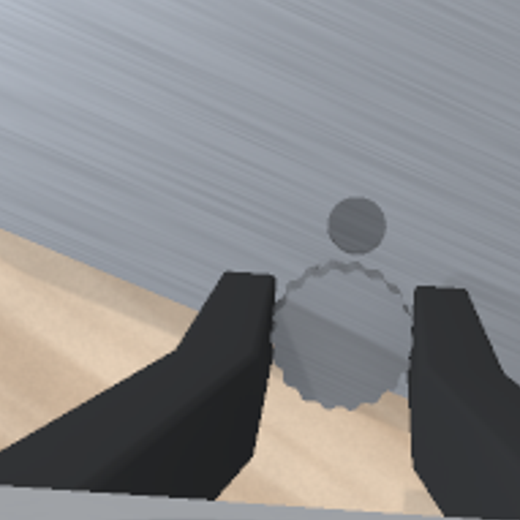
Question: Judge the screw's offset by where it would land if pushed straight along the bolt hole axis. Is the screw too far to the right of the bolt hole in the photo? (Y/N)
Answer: N
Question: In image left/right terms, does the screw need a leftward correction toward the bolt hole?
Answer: No
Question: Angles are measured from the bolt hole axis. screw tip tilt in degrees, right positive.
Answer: -4
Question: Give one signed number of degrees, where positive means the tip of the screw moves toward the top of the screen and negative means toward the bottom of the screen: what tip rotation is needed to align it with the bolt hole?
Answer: 3
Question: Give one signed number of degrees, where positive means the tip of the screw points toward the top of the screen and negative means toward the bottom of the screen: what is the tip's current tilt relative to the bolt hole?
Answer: -3
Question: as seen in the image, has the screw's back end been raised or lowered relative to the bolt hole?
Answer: it's been raised.
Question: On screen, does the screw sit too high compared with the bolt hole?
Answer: No
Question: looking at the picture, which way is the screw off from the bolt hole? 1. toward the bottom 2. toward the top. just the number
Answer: 1
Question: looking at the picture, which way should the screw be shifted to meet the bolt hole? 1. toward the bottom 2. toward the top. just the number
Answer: 2
